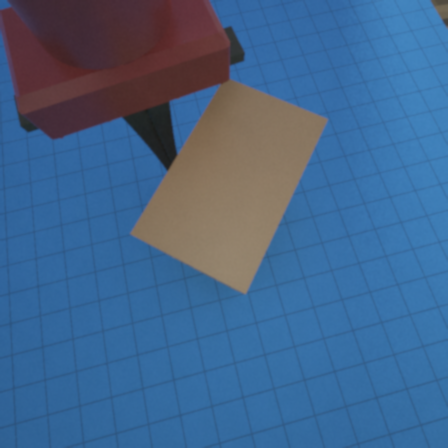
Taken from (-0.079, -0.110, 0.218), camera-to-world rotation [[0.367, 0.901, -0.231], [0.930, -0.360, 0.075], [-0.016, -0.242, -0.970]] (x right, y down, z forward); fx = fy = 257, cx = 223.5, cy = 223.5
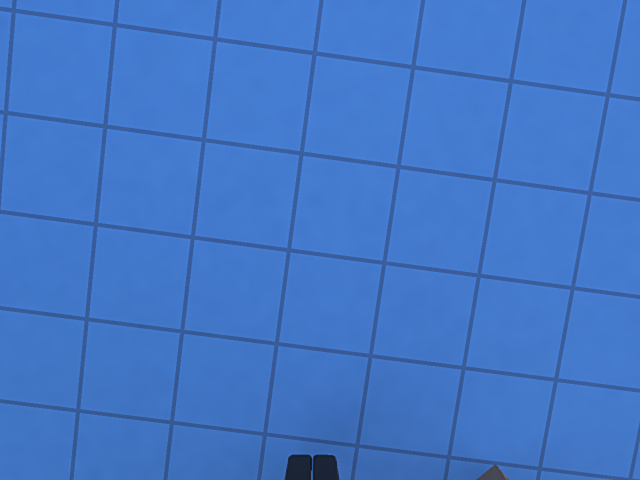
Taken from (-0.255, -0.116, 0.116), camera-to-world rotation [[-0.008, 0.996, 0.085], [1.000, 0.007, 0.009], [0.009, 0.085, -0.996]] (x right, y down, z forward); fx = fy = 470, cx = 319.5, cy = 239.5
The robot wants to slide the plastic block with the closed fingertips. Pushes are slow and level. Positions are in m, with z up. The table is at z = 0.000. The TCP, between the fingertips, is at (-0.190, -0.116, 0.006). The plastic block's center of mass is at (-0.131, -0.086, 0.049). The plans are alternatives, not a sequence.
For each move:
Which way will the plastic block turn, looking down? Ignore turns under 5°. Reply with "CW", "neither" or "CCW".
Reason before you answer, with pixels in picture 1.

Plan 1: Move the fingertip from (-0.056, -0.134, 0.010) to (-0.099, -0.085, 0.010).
Center of mass: (232, 204)
Path: (210, 329) to (247, 253)
Looking along the push, its line passes 0.024 m right of the center of mass.
Pushing on the right turns it counterclockwise.
Answer: CCW

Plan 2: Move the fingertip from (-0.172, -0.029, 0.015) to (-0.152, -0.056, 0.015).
Center of mass: (232, 204)
Path: (274, 151) to (254, 181)
The line of the push goes through the center of mass.
That leaves almost no lever to turn it.
Answer: neither

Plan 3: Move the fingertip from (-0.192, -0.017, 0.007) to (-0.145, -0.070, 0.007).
Center of mass: (232, 204)
Path: (276, 133) to (242, 198)
The line of the push goes through the center of mass.
That leaves almost no lever to turn it.
Answer: neither

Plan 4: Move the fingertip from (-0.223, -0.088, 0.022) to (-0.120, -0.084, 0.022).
Center of mass: (232, 204)
Path: (190, 121) to (239, 225)
Looking along the push, its line passes 0.002 m left of the center of mass.
The fingertip meets that side 39° from head-on, so it slides along it, and the force ends up left of the center of mass.
That turns it clockwise.
Answer: CW

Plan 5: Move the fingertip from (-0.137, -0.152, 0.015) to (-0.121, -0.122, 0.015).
Center of mass: (232, 204)
Path: (153, 239) to (195, 244)
Looking along the push, its line passes 0.026 m right of the center of mass.
Pushing on the right turns it counterclockwise.
Answer: CCW

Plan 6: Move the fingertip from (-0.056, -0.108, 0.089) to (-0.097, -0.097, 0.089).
Center of mass: (232, 204)
Path: (249, 334) to (238, 245)
Looking along the push, its line passes 0.002 m left of the center of mass.
That leaves almost no lever to turn it.
Answer: neither
